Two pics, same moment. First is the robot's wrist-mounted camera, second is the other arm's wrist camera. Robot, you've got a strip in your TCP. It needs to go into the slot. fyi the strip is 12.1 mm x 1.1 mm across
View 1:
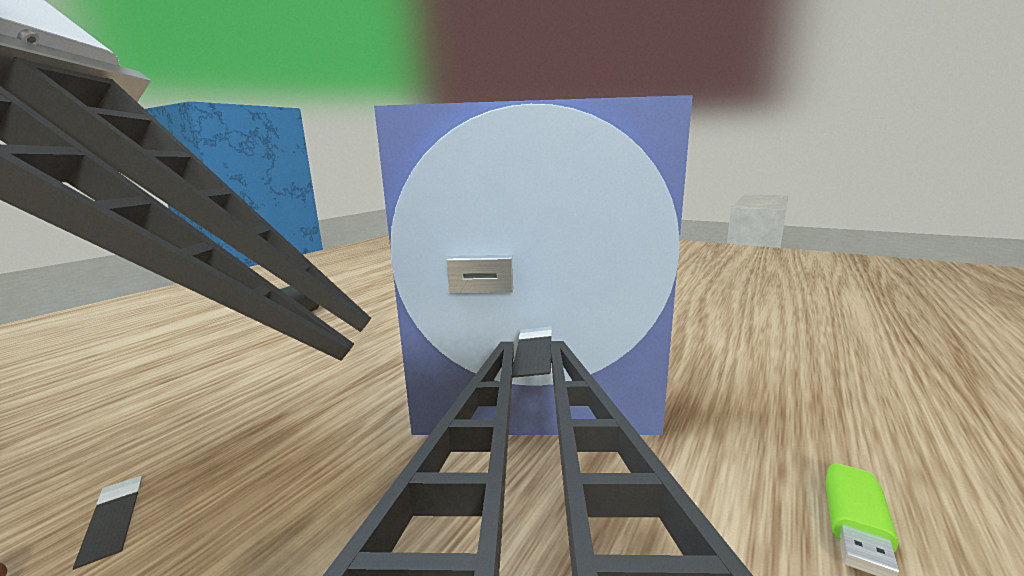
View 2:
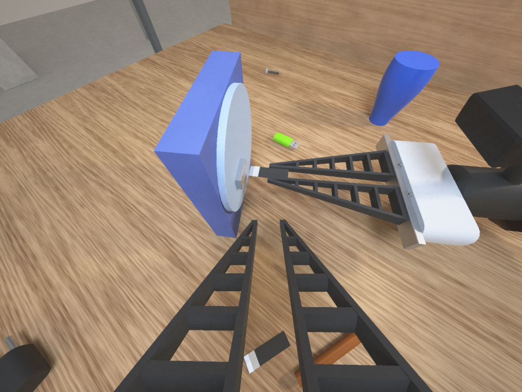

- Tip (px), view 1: (536, 329)
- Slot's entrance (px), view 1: (479, 276)
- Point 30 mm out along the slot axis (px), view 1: (469, 303)
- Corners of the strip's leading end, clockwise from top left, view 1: (520, 329), (551, 326), (551, 329), (521, 332)
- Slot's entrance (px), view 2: (244, 174)
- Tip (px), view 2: (249, 170)
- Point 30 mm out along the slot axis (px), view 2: (277, 177)
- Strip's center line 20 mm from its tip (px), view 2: (268, 172)
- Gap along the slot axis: 0.5 mm
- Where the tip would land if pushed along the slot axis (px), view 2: (249, 170)
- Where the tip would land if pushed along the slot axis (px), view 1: (536, 329)
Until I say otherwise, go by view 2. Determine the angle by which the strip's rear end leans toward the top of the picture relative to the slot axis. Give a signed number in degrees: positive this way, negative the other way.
0
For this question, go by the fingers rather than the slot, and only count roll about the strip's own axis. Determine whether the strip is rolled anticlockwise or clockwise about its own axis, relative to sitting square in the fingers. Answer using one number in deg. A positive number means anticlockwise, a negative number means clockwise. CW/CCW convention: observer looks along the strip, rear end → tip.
+7
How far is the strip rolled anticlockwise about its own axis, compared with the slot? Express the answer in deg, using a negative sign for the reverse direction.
+7
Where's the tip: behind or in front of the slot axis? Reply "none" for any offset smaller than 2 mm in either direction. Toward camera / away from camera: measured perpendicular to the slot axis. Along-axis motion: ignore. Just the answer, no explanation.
Behind
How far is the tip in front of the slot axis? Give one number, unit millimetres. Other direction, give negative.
-30.3
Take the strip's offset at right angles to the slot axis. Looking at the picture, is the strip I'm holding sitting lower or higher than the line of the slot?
higher
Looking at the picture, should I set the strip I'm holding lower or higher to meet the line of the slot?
lower
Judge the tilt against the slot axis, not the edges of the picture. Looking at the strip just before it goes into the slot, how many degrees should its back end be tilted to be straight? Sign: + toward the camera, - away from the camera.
-5°
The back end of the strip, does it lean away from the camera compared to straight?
No
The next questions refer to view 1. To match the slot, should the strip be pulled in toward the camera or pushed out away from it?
Pulled in
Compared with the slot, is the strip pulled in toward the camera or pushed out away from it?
Pushed out
